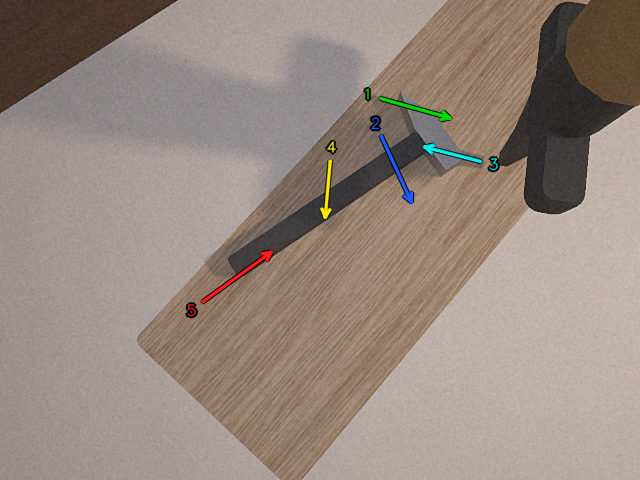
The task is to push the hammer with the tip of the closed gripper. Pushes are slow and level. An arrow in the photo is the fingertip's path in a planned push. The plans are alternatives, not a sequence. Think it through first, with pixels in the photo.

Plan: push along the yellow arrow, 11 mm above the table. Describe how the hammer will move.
Center of mass: (416, 147)
Path: (330, 160) to (325, 217)
Looking along the push, its line passes 85 mm right of the center of mass.
Pushing on the right turns it counterclockwise.
Answer: It slides, and turns counterclockwise by about 10° (seen from above).

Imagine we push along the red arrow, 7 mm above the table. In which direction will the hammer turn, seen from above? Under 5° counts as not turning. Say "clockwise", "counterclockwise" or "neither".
Center of mass: (416, 147)
Path: (202, 301) to (271, 252)
Looking along the push, its line passes 1 mm left of the center of mass.
That leaves almost no lever to turn it.
Answer: neither
